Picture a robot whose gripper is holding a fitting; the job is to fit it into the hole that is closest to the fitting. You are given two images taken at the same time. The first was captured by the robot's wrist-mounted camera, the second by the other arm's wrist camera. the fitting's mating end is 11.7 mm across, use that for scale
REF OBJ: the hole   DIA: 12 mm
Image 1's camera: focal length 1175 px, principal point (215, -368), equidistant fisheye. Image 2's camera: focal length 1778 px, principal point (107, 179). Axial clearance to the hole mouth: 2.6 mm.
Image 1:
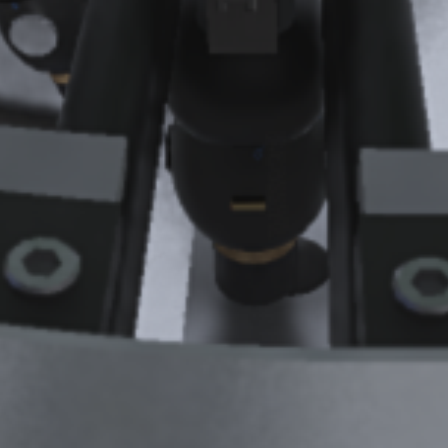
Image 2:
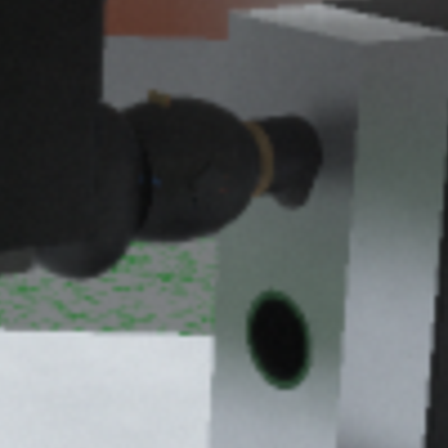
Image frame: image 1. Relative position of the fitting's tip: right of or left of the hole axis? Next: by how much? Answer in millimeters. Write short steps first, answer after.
Tip at (255, 277), hole at (291, 265)
Gap along the axis ≈ 2.6 mm
Pushed straight in, it lands at (256, 288)
Its miss has a component of 35.5 px left
Scale that way ≈ 6.92 px/mm
Offset = 35.5 / 6.92 = 5.1 mm
=> 5.1 mm left
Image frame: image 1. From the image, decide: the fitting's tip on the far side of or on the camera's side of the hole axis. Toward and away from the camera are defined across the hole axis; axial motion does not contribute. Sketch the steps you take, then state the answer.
Image 1: tip at (255, 277), hole at (291, 265)
Image 2: tip at (298, 151), hole at (288, 171)
Let g be the gap along the axis, d the offset away from image 1's camera, and s the offset to the right in image 1
s ≈ -5.1 mm
In image 1 it looks -1.7 mm out along the axis: 0.66 g + 0.75 d + 0.02 s = -1.7
In image 2 it looks -2.8 mm across the axis (down is positive): 0.96 d - 0.28 s = -2.8
Solving: g = 2.6 mm, d = -4.4 mm
=> camera's side
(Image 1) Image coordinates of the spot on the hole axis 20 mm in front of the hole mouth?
(290, 171)
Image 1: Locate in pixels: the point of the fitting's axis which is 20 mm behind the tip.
(252, 181)
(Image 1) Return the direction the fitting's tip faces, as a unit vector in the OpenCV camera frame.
[0.04, 0.95, 0.31]
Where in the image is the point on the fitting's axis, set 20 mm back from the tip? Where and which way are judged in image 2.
(194, 166)
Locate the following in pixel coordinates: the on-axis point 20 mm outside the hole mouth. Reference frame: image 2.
(187, 187)
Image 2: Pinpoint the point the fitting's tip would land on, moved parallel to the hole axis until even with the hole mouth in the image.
(310, 149)
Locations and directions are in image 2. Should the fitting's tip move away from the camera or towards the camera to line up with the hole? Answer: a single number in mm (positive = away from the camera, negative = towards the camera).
6.2
